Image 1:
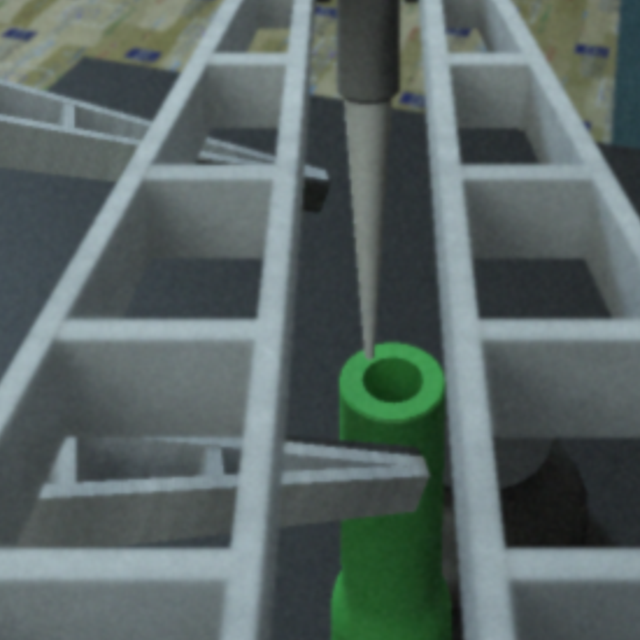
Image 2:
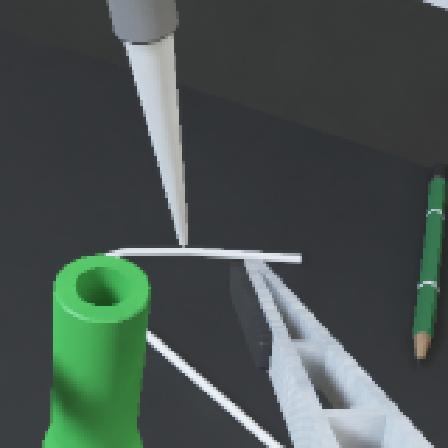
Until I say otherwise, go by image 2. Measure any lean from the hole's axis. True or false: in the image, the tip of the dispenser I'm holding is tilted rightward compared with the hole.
True
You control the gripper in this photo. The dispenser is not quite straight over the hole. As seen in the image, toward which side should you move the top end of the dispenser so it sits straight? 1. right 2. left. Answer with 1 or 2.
1
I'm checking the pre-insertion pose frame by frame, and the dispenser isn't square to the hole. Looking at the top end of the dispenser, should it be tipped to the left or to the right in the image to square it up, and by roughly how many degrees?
To the right, about 12°
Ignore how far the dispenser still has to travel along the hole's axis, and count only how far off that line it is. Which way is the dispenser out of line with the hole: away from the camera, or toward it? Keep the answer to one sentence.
It is out of line toward the camera.
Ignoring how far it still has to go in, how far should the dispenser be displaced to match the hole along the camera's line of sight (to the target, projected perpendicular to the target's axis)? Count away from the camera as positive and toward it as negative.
+4.8 mm
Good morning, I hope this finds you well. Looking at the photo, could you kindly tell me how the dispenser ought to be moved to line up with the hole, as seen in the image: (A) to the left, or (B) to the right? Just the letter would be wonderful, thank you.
A
